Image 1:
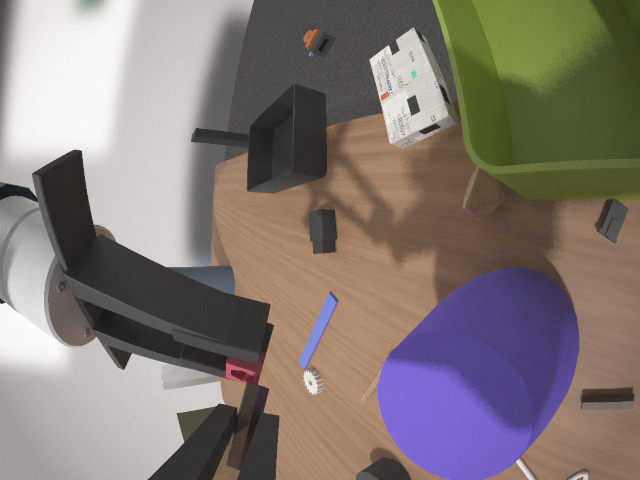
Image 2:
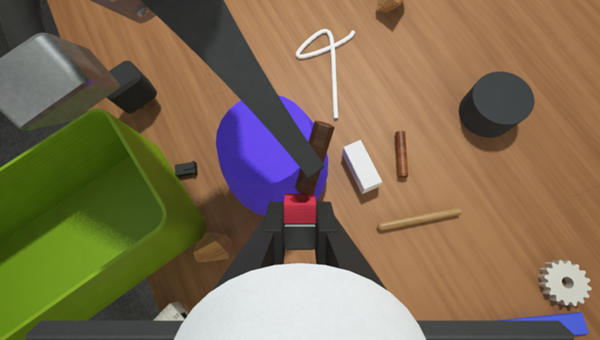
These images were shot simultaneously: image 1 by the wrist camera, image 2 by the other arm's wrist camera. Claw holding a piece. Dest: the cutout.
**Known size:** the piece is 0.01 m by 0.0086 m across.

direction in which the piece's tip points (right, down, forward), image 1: [0.17, -0.74, 0.64]
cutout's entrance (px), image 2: (299, 199)
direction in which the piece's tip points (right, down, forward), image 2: [-0.27, 0.91, 0.32]
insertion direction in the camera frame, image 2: [0.00, 0.94, 0.33]
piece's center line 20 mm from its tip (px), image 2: (315, 153)
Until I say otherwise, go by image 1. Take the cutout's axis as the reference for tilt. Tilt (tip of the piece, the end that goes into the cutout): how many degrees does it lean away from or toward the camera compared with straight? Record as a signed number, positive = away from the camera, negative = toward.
-16°
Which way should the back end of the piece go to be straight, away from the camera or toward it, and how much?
Toward the camera, 16 degrees.
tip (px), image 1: (257, 385)
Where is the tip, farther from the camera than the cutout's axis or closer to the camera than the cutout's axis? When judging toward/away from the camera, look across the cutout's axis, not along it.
farther
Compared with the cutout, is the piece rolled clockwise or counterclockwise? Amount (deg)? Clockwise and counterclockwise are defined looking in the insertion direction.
9° clockwise
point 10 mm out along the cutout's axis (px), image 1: (235, 398)
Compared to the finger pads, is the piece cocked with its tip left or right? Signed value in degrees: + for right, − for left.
+5
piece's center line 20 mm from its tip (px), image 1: (245, 432)
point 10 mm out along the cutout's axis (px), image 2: (299, 179)
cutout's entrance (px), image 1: (242, 375)
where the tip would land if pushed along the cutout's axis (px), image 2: (303, 193)
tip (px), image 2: (303, 190)
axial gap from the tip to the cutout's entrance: 1.4 mm
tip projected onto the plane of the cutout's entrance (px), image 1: (258, 382)
